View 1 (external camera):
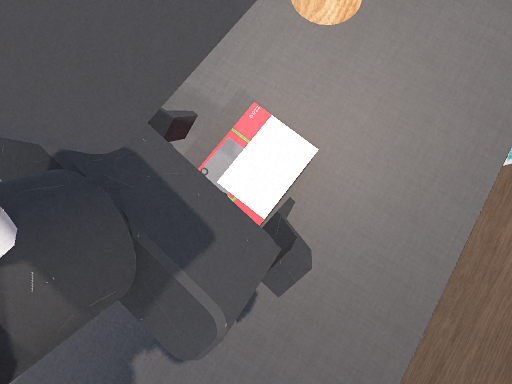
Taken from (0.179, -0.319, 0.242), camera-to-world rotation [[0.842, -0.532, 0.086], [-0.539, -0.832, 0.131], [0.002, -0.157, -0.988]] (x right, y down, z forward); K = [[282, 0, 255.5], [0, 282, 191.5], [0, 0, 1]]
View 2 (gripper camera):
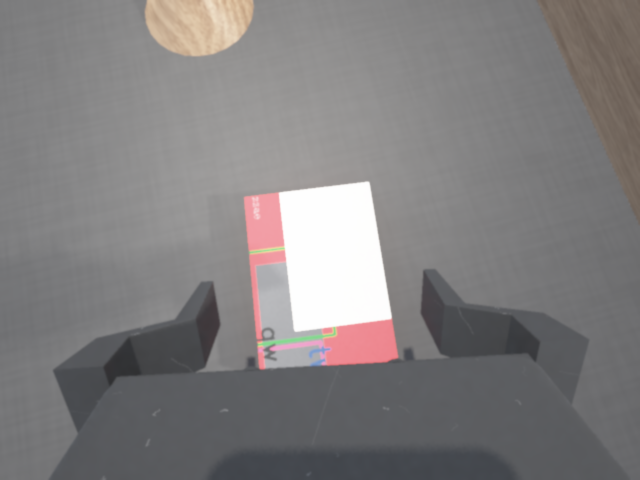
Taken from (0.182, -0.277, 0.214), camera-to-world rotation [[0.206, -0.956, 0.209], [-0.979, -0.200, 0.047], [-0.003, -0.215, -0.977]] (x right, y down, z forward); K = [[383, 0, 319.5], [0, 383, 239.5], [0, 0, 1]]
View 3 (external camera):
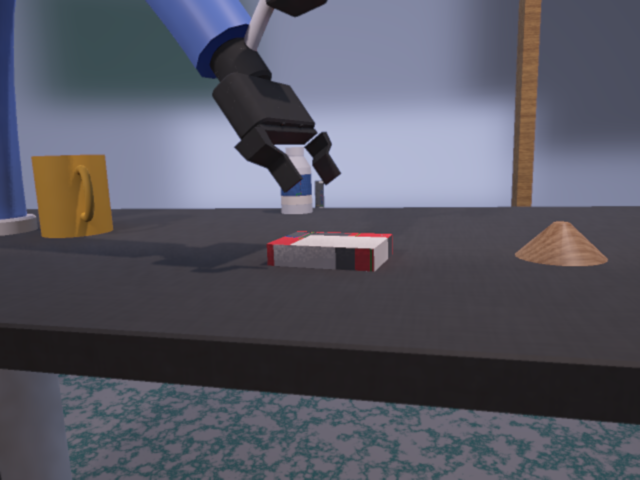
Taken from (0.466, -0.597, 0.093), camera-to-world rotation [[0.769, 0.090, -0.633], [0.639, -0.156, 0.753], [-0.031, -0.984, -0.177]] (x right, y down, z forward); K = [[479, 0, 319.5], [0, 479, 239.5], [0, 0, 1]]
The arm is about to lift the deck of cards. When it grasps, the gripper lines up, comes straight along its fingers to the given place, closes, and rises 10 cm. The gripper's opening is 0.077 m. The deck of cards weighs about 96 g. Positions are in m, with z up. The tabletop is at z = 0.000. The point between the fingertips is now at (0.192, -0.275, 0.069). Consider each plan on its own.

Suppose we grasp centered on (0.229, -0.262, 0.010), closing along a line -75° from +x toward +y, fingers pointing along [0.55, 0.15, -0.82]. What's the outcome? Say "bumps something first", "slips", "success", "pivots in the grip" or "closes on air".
success

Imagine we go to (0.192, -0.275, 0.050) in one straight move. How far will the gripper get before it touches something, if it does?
All the way

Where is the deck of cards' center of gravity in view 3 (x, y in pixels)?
(331, 249)

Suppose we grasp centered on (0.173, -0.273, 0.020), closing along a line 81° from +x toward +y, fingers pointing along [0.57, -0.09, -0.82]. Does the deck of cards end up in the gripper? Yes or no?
No

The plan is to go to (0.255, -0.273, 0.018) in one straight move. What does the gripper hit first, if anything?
The deck of cards

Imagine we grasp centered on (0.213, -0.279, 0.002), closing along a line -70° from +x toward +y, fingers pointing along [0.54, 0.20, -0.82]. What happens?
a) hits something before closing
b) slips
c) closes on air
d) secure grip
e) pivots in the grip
a

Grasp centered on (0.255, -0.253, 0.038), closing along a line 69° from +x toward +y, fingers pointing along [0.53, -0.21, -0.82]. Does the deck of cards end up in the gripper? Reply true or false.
false

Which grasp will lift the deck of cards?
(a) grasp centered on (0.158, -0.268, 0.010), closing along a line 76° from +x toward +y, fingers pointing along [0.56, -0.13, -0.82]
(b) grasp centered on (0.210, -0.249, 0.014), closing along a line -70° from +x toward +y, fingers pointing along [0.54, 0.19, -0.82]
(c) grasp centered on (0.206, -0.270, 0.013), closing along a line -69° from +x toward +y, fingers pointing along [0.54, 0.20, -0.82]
(c)

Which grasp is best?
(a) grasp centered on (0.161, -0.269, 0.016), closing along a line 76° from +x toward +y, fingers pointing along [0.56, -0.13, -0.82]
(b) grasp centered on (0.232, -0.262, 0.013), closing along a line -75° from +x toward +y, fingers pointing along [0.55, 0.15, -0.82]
(b)

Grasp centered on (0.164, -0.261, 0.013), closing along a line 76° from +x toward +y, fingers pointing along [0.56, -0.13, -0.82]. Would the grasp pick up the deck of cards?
No

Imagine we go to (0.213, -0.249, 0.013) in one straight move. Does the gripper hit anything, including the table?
Yes.

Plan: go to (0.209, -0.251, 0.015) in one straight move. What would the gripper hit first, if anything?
The deck of cards

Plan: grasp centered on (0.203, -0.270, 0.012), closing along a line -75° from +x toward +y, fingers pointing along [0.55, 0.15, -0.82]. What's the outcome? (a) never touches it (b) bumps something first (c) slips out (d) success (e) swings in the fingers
d

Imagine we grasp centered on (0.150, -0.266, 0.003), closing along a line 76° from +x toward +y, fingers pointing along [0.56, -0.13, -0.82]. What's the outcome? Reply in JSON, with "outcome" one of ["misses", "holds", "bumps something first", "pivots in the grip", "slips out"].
{"outcome": "bumps something first"}
